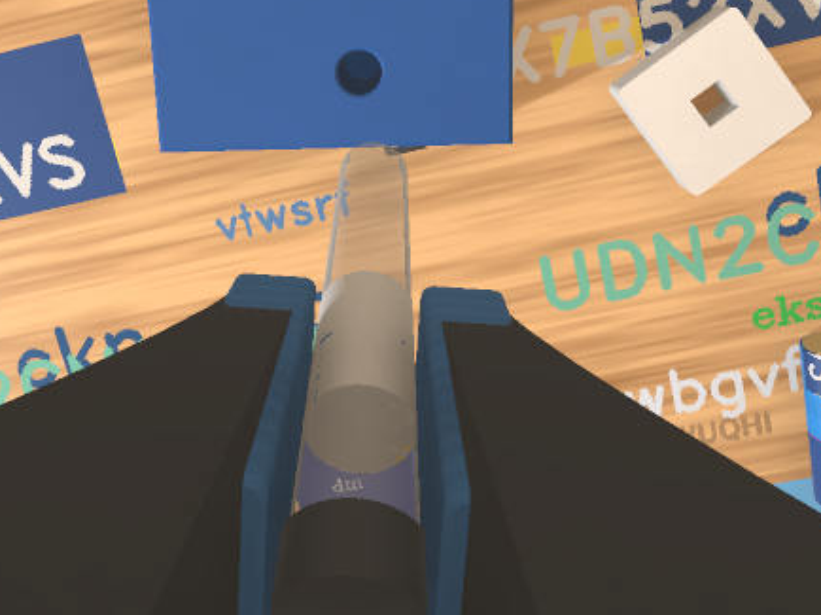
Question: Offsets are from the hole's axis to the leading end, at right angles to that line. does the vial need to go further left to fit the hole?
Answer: yes

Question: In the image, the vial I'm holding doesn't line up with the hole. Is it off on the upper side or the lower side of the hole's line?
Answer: lower

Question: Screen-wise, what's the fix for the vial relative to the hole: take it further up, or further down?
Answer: Take it further up on the screen.

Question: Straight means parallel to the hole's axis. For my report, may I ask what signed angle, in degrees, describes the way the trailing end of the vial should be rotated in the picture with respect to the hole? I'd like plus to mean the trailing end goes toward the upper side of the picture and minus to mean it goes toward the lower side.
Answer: +12°

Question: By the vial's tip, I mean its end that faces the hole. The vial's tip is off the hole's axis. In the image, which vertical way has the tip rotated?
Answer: Up
